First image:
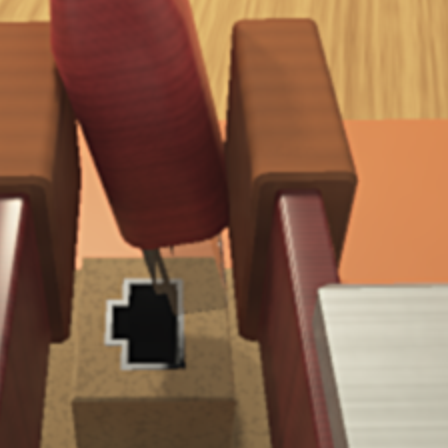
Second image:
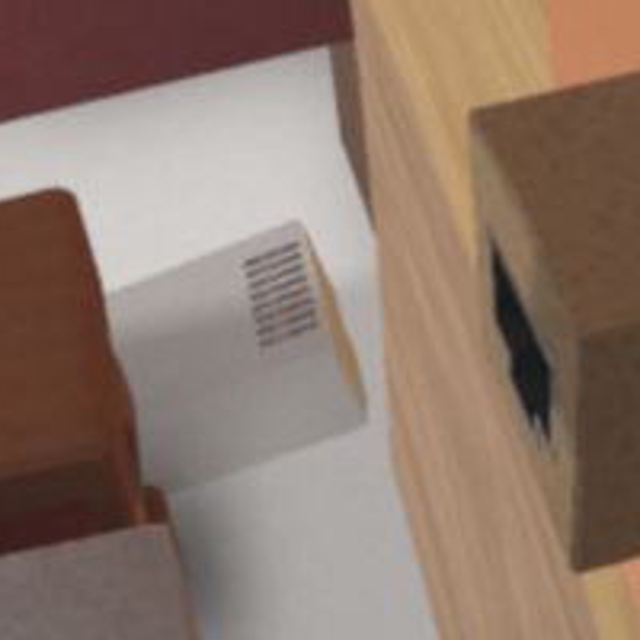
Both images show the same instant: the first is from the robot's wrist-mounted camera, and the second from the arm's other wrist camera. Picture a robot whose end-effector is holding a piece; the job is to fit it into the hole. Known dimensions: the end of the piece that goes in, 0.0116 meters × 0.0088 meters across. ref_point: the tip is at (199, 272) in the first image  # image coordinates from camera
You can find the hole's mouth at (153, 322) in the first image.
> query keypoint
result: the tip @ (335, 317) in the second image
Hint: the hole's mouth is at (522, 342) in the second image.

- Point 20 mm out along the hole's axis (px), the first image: (152, 228)
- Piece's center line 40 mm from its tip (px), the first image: (123, 21)
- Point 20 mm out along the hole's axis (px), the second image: (207, 417)
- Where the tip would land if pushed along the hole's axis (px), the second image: (521, 273)
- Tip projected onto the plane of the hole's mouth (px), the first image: (196, 323)
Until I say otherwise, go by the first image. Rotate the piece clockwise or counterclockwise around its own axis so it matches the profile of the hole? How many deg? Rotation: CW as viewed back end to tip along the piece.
0°
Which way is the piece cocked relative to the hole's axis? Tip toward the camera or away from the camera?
Toward
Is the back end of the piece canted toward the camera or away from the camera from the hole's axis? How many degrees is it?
Away, 2°
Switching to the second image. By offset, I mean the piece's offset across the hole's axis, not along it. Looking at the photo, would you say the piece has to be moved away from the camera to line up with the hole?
Yes
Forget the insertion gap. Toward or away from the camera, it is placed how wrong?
Too much toward the camera
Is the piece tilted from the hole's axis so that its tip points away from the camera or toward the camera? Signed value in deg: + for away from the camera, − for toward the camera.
-10
